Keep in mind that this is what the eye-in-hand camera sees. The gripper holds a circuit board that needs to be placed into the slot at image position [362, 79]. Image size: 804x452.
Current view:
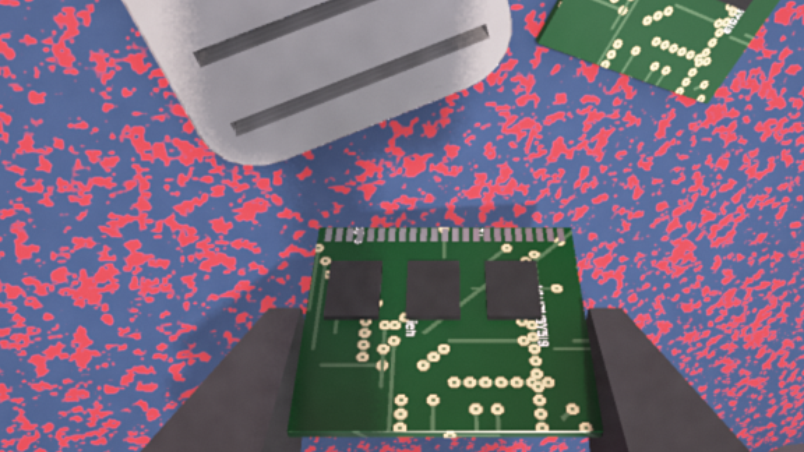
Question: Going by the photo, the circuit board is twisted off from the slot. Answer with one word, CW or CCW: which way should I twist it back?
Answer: CCW
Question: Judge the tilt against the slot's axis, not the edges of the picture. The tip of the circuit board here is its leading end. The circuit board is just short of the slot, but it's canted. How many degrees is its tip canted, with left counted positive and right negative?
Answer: -17°
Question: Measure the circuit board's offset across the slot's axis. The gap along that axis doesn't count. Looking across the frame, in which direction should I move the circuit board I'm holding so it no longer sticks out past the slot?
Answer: To the left.
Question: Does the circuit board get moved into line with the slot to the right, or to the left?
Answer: left
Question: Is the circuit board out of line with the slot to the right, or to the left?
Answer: right
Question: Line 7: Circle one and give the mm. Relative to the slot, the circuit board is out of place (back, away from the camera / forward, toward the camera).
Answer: Back, away from the camera, 29.0 mm
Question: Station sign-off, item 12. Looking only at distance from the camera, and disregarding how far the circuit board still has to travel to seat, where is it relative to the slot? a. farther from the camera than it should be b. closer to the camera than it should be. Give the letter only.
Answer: a
